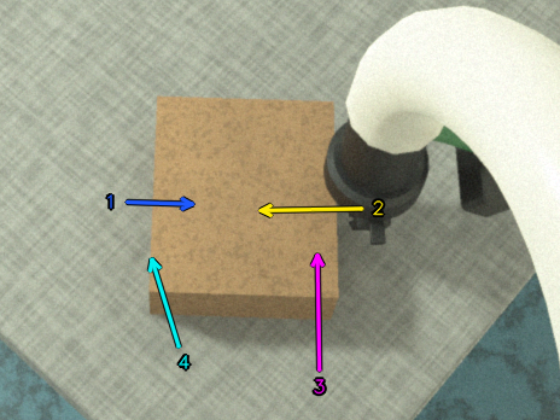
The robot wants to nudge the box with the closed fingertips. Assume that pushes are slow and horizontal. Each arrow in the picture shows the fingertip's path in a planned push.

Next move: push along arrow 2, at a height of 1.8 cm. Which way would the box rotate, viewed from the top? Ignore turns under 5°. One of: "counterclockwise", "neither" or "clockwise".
neither
